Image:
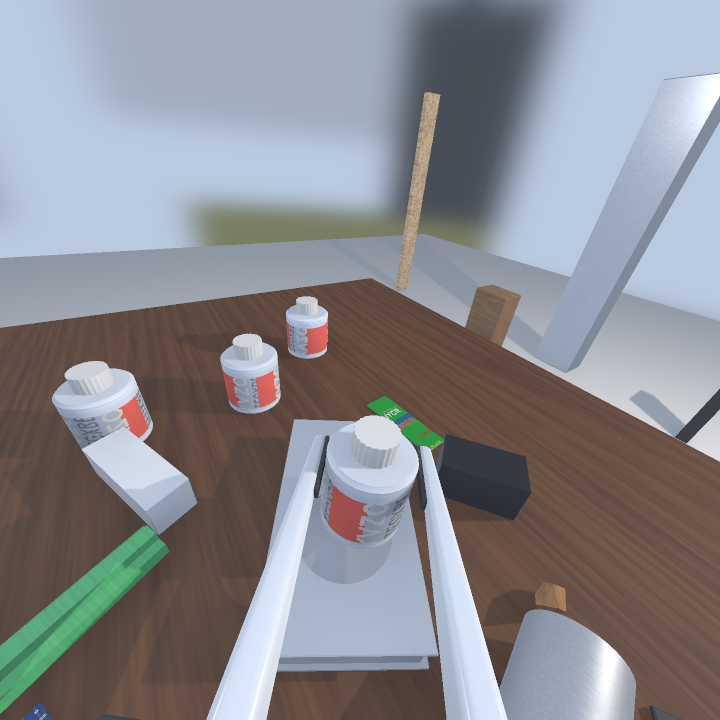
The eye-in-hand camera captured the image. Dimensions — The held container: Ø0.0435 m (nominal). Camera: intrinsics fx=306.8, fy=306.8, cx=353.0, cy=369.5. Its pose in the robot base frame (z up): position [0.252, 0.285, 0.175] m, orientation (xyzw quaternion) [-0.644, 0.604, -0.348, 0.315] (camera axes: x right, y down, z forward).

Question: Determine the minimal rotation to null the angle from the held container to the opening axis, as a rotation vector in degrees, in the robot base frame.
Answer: [-3, -2, 0]
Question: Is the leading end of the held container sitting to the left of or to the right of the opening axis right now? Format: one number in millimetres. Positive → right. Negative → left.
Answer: +6.6
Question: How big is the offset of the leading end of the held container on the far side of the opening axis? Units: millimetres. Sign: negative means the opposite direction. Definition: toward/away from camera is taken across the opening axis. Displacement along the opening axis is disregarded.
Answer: +11.5
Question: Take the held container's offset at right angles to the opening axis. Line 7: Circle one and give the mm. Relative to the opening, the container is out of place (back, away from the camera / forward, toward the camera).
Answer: Back, away from the camera, 11.5 mm
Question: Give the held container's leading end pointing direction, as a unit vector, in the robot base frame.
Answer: [-0.03, 0.06, -1.00]
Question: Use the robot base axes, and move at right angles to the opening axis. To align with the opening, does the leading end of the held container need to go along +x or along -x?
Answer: -x
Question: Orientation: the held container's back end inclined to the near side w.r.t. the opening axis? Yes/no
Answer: No
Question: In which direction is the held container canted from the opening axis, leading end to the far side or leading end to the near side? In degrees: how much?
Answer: Near side, 2°
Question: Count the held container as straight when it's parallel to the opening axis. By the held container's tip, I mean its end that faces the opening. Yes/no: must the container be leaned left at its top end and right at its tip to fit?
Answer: yes
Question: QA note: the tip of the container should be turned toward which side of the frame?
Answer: Right
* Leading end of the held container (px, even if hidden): (359, 510)
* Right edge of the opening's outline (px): (391, 537)
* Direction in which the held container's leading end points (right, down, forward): [-0.13, 0.84, 0.53]
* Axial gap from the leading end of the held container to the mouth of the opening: 1.5 mm
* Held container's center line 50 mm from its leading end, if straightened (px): (368, 447)
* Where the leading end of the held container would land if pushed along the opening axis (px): (359, 511)
